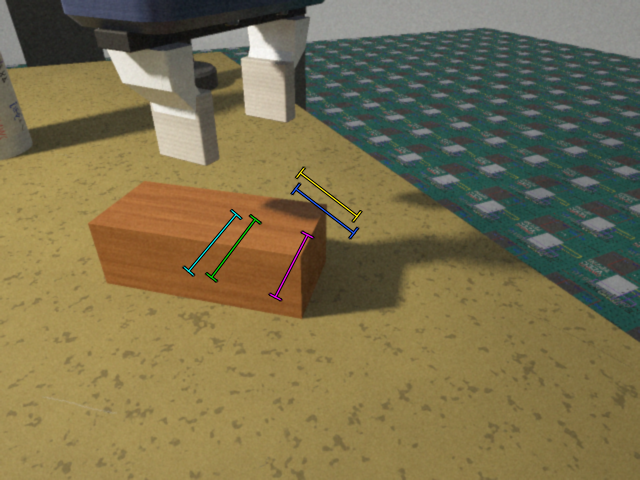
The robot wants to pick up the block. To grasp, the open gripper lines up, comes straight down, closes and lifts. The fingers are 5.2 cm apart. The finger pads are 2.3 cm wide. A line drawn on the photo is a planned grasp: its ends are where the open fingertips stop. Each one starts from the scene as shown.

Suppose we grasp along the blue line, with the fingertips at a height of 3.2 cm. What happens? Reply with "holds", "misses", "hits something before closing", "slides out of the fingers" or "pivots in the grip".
slides out of the fingers

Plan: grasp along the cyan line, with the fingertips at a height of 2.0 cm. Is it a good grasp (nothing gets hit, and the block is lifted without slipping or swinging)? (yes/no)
yes

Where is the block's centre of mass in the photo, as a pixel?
(216, 243)

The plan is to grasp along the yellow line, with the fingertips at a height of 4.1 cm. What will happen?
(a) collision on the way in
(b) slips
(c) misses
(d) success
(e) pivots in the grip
c
